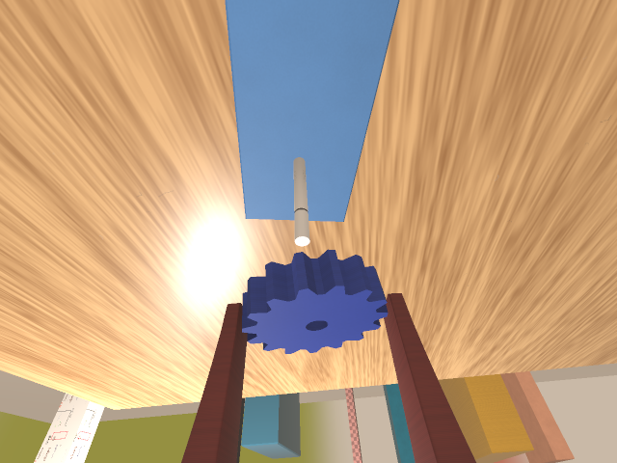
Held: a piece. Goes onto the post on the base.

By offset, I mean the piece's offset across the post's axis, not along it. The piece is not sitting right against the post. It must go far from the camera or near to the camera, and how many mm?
Far from the camera, by 1.3 mm.
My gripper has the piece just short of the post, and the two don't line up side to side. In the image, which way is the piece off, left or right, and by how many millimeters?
Right, 2.4 mm
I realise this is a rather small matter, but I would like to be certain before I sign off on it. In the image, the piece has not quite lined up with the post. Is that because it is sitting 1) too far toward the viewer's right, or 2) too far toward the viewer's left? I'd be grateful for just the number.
1
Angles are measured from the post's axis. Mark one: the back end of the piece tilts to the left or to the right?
right
